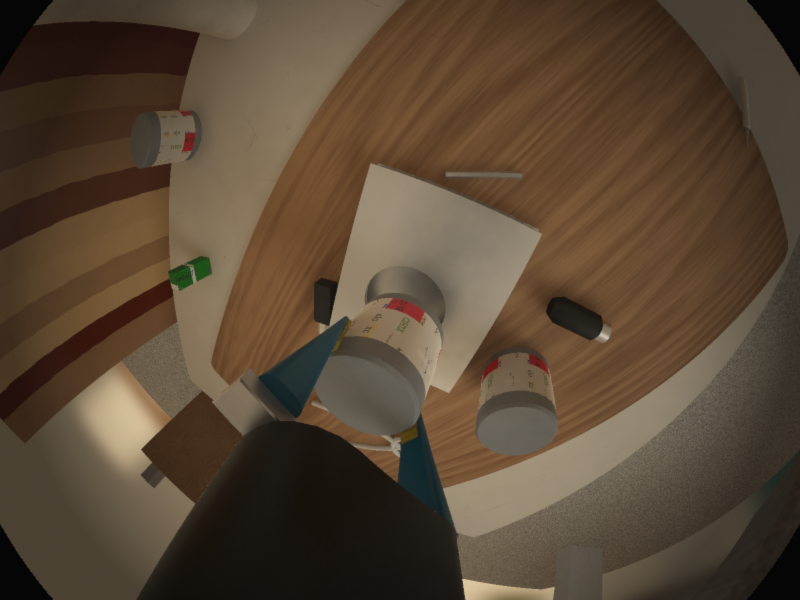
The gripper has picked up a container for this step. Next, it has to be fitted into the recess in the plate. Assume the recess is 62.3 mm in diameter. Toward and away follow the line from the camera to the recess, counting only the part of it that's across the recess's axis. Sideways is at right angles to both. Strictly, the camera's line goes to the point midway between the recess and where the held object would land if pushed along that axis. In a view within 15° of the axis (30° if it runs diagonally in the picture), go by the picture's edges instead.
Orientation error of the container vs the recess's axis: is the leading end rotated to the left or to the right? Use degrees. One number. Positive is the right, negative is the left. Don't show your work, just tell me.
0

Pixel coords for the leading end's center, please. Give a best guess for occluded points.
(400, 331)

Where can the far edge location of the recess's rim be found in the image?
(386, 334)

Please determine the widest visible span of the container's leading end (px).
81

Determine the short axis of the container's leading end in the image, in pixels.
65

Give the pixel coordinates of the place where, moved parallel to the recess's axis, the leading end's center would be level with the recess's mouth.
(410, 314)

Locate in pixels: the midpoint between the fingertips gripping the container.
(377, 364)

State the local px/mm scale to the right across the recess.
1.4

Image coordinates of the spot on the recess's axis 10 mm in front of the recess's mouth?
(399, 312)

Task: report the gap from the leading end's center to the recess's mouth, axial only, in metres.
0.0242

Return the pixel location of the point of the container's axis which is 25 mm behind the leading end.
(388, 353)

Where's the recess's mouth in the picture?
(403, 306)

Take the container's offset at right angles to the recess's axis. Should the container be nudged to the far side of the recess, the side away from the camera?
No

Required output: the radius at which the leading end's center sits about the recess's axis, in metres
0.0083
